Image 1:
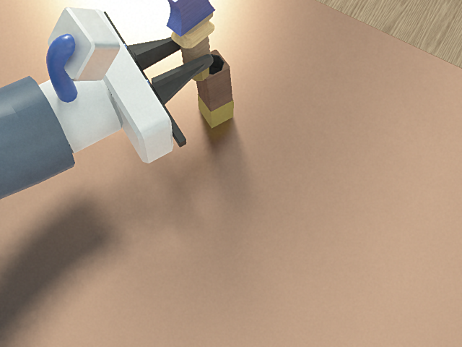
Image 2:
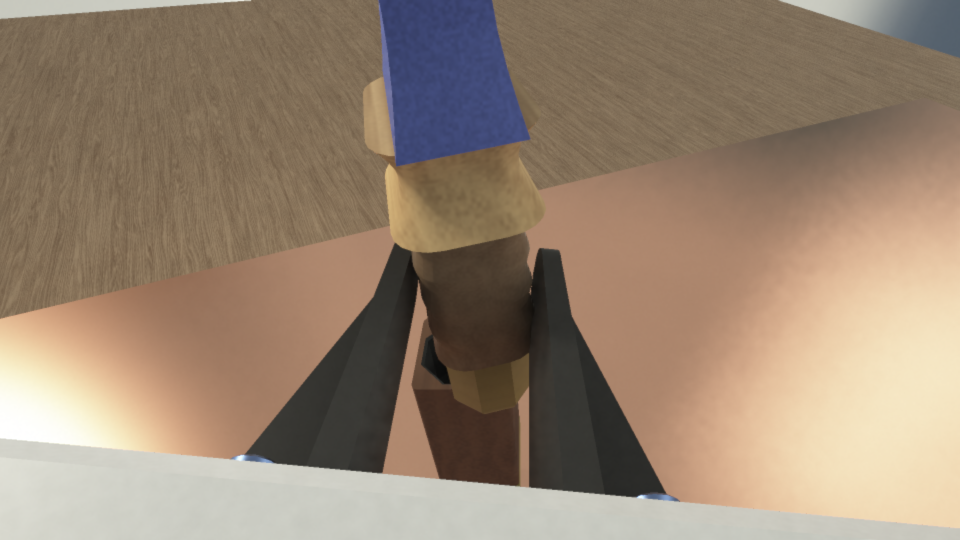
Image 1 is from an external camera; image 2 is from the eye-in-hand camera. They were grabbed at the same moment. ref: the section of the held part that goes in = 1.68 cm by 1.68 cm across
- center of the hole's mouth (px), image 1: (211, 64)
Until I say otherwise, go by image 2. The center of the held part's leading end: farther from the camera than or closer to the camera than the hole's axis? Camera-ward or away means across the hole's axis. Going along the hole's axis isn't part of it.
closer
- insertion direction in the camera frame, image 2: [0.10, 0.76, 0.65]
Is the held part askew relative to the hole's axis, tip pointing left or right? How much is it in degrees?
right, 1°
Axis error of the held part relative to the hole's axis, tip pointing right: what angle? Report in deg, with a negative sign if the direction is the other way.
+1
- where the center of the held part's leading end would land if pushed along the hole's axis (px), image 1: (199, 79)
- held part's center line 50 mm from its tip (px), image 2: (456, 176)
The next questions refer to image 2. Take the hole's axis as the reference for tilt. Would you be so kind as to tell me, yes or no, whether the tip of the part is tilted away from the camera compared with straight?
No
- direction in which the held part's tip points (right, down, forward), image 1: [0.05, 0.51, 0.86]
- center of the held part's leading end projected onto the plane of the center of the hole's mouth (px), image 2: (494, 403)
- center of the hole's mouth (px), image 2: (463, 350)
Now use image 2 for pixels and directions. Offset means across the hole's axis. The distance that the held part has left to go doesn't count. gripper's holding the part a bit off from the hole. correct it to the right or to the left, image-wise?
to the left
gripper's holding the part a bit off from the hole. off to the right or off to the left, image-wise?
to the right
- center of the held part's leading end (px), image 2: (491, 382)
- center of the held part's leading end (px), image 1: (198, 73)
